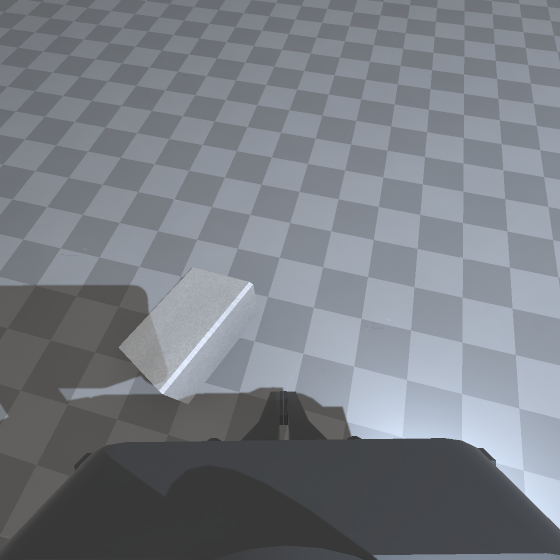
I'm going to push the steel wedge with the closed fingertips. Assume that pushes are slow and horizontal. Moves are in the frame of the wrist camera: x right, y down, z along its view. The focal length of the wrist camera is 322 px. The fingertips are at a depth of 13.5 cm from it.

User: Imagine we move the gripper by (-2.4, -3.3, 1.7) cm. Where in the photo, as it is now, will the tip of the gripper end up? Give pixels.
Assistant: (233, 312)

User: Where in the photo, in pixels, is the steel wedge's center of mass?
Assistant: (195, 330)

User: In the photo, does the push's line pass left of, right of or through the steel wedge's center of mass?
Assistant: Right of it

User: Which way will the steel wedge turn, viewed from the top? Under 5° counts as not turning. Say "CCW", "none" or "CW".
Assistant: CCW

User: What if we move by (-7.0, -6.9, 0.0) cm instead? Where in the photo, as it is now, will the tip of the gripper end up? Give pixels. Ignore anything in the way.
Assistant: (117, 231)
